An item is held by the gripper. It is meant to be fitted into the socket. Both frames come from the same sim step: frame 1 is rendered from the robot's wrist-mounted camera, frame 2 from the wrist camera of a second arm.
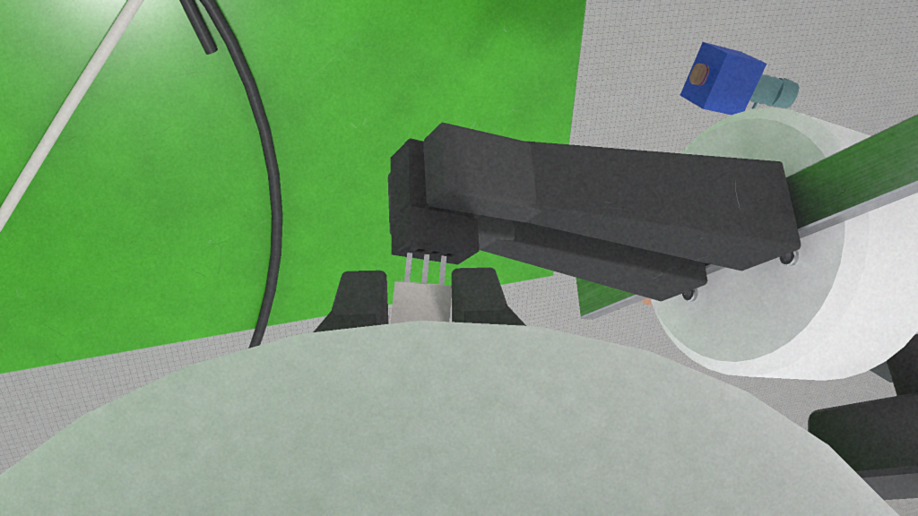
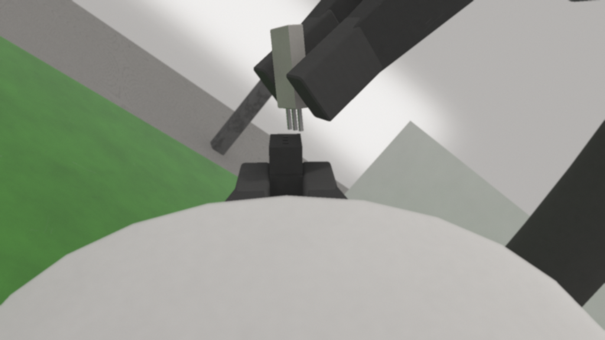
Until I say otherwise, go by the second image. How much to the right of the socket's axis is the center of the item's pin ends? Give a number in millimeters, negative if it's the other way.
2.9
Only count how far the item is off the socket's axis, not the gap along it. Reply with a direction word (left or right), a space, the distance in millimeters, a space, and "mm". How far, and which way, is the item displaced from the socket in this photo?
right 2.9 mm
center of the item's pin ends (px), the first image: (427, 255)
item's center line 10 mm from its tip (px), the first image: (422, 302)
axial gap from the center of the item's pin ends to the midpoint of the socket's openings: 2.0 mm
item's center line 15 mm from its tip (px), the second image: (290, 78)
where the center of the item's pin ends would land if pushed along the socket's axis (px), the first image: (426, 246)
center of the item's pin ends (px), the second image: (295, 130)
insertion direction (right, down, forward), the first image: [-0.04, -0.94, 0.34]
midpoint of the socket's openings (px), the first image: (435, 253)
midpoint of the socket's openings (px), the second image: (285, 140)
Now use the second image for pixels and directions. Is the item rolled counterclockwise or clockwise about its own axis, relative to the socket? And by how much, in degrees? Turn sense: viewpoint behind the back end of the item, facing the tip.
counterclockwise, 27°
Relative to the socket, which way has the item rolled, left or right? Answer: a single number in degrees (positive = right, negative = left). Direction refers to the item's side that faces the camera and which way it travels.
27
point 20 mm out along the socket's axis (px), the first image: (438, 345)
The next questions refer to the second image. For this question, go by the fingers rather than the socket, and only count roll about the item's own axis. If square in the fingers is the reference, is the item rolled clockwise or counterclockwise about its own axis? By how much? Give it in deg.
0°
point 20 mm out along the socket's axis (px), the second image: (284, 69)
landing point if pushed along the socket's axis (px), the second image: (295, 137)
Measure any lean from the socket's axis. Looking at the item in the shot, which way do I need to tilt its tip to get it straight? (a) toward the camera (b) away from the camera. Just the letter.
b
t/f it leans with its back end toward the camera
false
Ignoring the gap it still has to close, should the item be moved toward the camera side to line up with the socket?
Yes
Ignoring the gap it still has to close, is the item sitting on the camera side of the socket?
No
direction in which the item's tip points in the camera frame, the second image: [0.09, 0.97, 0.21]
